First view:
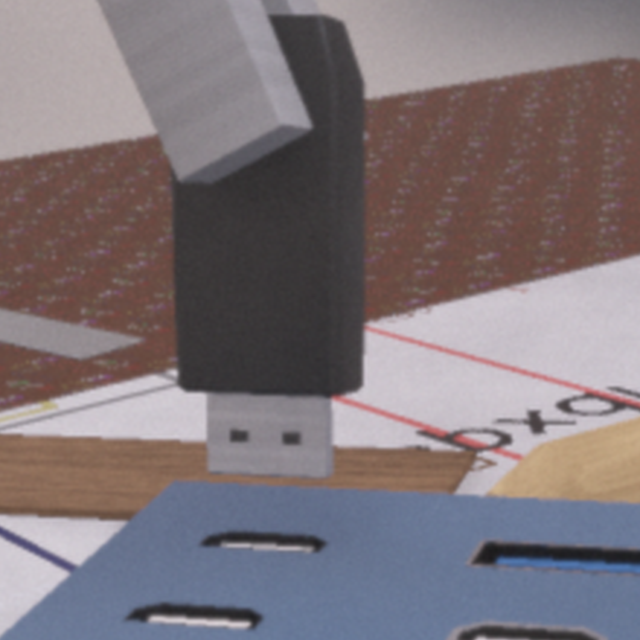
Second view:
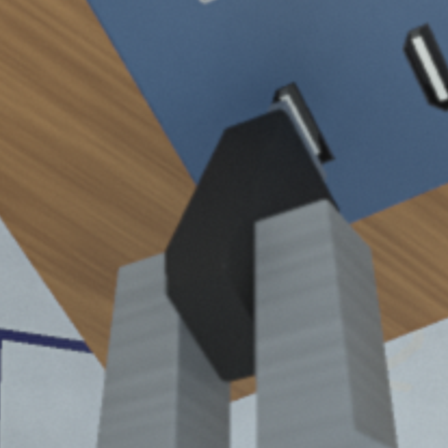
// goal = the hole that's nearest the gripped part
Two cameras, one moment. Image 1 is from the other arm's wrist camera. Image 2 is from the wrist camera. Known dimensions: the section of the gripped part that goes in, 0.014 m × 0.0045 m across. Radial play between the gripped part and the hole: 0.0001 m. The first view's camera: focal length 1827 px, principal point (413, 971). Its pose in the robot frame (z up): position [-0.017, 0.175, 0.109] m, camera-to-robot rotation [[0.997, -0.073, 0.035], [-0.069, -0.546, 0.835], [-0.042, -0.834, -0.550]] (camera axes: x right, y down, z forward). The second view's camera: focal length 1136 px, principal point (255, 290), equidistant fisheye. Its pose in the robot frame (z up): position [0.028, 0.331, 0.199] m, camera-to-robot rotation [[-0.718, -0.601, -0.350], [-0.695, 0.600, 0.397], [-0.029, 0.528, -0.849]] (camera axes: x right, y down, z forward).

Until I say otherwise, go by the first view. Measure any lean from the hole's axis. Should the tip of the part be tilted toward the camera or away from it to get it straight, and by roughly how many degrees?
Away from the camera, 11°
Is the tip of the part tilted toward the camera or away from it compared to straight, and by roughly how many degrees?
Toward the camera, 11°
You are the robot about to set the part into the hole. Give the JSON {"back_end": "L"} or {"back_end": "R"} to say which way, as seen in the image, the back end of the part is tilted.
{"back_end": "R"}
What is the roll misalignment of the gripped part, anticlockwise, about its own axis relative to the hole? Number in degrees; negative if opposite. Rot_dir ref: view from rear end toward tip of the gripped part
0
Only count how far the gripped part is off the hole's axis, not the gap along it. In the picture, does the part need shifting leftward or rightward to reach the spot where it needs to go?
It needs shifting leftward.
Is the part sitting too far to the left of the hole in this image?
No
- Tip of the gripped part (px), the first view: (272, 474)
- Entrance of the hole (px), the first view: (265, 541)
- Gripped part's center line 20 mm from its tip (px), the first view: (270, 286)
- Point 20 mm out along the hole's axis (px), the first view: (250, 366)
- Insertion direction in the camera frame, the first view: [0.04, 0.83, 0.55]
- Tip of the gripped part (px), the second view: (294, 141)
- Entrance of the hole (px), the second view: (300, 127)
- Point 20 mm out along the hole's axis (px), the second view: (300, 184)
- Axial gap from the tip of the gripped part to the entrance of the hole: 7.9 mm
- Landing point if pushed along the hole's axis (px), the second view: (294, 121)
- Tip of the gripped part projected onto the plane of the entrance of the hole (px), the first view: (278, 540)
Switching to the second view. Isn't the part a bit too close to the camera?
Yes
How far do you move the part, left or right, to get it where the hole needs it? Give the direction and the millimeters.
0.9 mm right
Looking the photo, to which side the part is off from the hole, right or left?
Left
